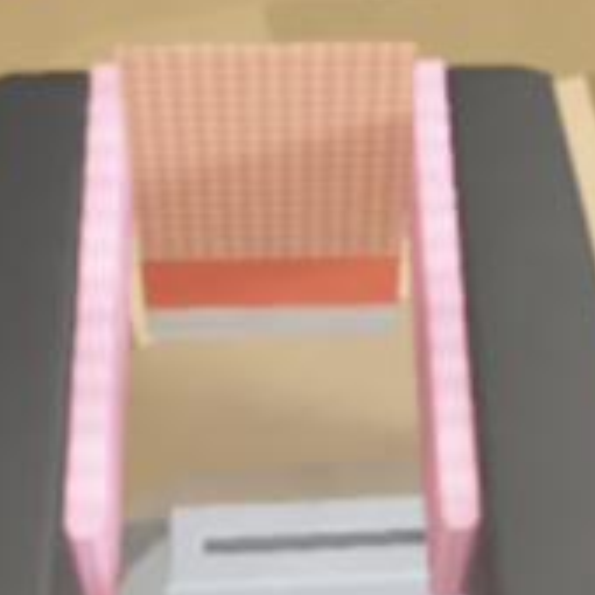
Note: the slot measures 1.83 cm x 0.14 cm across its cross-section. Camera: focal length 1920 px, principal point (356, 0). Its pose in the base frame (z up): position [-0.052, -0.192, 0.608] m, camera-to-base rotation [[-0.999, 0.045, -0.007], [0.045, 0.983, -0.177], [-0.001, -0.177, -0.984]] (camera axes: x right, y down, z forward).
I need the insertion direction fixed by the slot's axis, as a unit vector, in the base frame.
[0.00, 0.51, -0.86]
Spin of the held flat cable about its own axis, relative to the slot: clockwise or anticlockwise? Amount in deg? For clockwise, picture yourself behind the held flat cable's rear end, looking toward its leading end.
0°
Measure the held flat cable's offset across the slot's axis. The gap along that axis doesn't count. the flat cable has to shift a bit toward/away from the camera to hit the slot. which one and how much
toward, 2 mm
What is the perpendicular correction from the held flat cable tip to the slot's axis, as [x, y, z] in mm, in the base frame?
[-1.9, 1.8, 1.1]
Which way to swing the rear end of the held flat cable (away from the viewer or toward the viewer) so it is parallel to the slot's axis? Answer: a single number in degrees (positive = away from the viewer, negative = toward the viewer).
0
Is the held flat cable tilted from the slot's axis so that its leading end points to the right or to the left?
left
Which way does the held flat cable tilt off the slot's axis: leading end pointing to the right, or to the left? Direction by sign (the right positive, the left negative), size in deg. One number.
-3
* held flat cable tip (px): (271, 333)
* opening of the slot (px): (315, 538)
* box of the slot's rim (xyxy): [202, 525, 428, 552]
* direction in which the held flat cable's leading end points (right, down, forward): [-0.02, 0.65, 0.76]
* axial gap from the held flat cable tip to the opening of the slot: 29 mm
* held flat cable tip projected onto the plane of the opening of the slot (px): (292, 516)
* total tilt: 3°
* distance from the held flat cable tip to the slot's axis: 3 mm
